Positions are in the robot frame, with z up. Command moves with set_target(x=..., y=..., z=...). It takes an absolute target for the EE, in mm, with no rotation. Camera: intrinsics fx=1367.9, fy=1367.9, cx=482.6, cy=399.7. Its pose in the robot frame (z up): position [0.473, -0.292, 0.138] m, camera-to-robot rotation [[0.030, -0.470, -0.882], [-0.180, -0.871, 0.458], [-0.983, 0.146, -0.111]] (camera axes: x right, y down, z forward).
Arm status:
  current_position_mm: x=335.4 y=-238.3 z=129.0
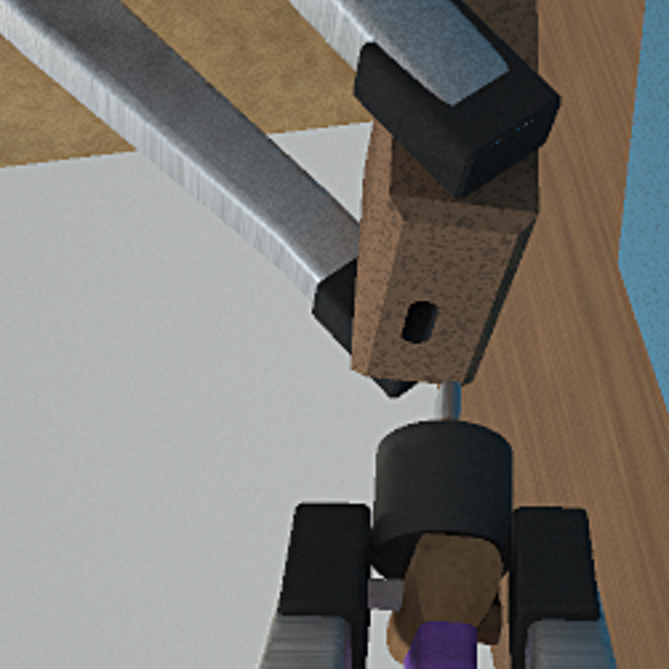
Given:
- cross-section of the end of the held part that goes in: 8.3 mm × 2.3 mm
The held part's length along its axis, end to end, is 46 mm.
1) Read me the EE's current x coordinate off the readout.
335.4 mm
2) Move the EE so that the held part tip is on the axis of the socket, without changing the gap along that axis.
set_target(x=339.1, y=-237.7, z=132.2)
